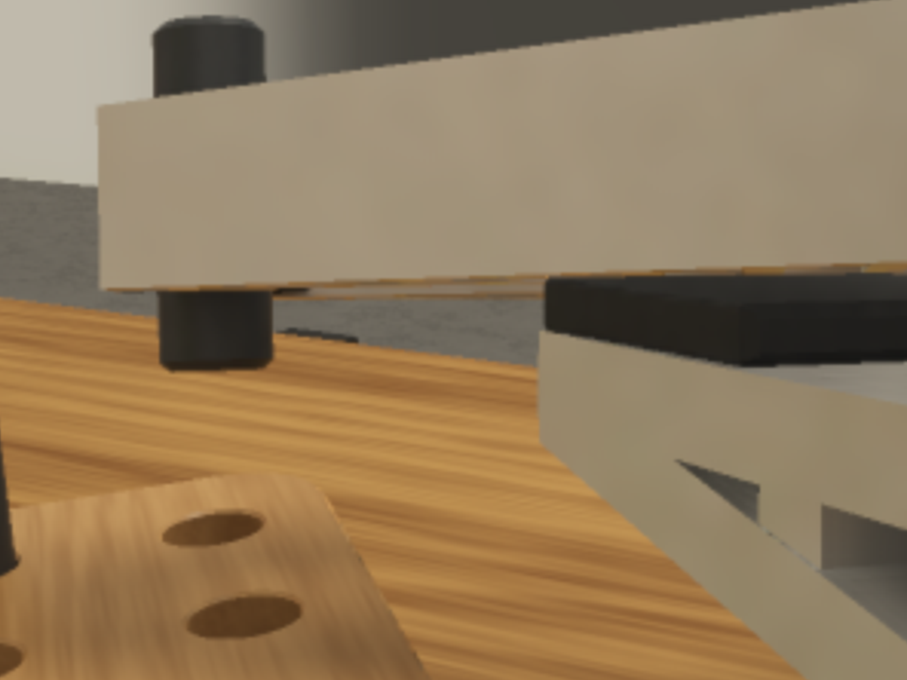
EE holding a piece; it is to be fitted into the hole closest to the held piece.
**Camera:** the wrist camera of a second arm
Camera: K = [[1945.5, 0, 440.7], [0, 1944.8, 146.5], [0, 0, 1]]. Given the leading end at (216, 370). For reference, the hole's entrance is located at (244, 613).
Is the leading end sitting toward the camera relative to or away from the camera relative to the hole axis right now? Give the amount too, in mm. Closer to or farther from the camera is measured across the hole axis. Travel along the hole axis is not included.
0 mm
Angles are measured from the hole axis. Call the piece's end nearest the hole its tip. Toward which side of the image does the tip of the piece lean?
Left
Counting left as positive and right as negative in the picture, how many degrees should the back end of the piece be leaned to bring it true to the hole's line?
4.9°
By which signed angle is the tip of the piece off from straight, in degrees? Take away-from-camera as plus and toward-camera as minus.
-15.6°
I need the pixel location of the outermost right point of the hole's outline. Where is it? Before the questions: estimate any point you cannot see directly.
(301, 605)
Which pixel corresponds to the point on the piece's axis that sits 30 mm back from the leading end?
(209, 58)
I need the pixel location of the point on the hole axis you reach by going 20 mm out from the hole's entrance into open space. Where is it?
(221, 414)
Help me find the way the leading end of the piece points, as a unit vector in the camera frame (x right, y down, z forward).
[0.04, 0.99, -0.13]
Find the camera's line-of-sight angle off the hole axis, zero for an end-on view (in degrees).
68.5 degrees
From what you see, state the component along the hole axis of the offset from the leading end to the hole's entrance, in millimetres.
24 mm
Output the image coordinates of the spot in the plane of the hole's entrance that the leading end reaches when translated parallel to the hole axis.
(243, 614)
